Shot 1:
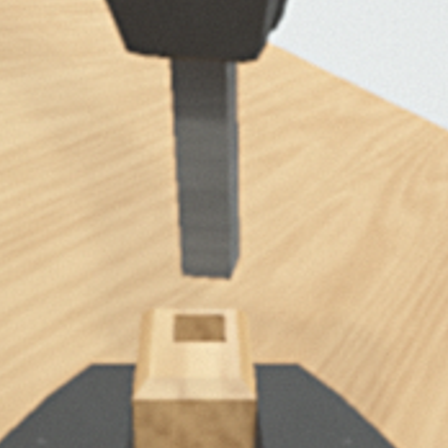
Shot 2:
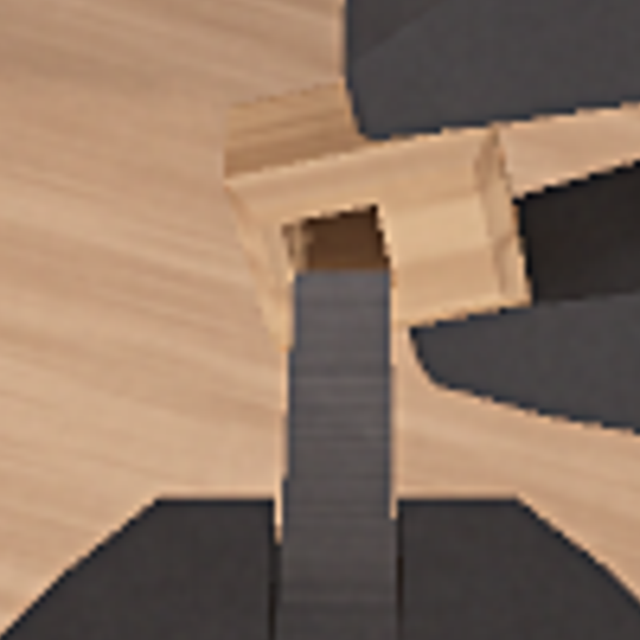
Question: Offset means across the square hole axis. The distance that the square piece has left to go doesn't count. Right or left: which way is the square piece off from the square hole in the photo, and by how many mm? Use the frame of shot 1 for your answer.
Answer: Right, 2 mm
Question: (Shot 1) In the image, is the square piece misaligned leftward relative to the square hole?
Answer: No
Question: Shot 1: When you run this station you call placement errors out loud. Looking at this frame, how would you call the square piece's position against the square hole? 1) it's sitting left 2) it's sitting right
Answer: 2
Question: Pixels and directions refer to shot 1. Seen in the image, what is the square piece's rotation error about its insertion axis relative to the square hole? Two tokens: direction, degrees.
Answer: clockwise 13.1
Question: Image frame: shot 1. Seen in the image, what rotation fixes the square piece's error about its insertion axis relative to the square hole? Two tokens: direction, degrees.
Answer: anticlockwise 13.1
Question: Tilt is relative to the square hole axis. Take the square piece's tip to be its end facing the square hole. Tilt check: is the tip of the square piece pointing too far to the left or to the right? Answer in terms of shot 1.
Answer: right
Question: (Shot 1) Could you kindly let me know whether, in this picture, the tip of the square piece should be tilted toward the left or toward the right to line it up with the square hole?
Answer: The tip should be tilted toward the left.
